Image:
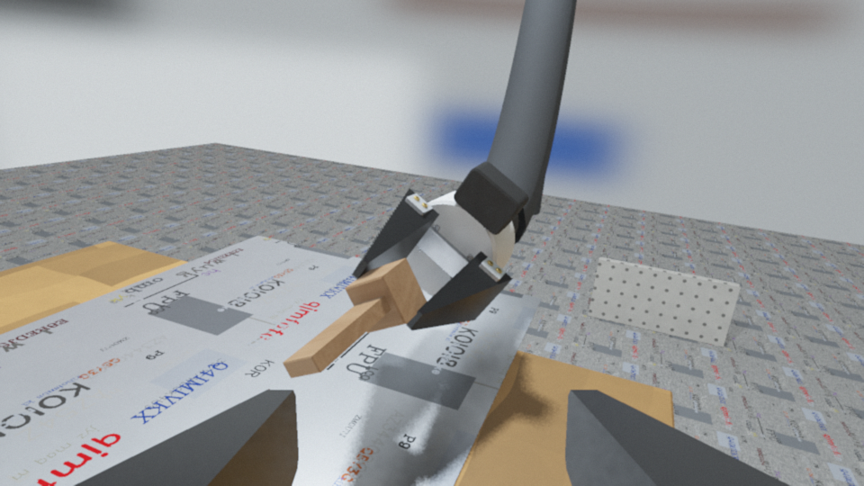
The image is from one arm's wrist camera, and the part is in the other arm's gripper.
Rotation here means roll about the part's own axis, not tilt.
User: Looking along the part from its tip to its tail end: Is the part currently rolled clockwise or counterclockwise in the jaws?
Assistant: Clockwise
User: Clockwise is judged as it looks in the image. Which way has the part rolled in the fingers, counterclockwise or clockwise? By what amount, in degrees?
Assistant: Clockwise, 29 degrees
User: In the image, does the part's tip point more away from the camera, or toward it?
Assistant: Toward
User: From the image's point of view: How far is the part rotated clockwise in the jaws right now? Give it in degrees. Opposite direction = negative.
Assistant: 29
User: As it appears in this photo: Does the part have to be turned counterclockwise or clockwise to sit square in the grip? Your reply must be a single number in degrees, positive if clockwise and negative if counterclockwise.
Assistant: -29
